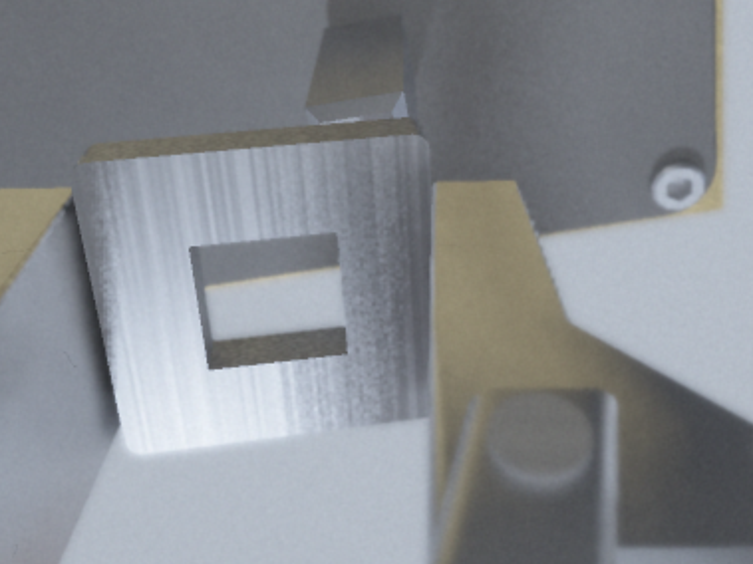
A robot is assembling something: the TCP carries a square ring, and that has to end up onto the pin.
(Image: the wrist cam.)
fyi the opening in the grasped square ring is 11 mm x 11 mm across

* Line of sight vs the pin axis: 27.4°
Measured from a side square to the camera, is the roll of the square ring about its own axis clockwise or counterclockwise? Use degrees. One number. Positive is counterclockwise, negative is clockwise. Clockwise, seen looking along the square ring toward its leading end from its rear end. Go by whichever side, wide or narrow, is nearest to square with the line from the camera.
+8.9
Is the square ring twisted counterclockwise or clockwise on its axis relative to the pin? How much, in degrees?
Clockwise, 7.8°
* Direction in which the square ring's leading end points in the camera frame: [-0.14, -0.35, 0.93]
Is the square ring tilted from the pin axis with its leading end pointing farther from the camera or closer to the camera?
Farther
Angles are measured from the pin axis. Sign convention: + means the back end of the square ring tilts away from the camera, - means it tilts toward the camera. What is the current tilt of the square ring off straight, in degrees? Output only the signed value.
-7.4
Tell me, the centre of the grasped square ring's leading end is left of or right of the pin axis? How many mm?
Left, 5.9 mm
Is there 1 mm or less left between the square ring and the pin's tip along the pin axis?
No
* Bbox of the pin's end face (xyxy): [319, 111, 405, 185]
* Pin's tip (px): (363, 149)
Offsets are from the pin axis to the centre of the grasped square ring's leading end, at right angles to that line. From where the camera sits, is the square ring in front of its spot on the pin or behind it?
behind
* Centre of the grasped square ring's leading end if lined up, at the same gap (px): (358, 207)
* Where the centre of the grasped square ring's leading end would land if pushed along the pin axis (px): (287, 211)
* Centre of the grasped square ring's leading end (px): (272, 275)
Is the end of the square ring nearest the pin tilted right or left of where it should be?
left
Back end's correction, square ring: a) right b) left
b
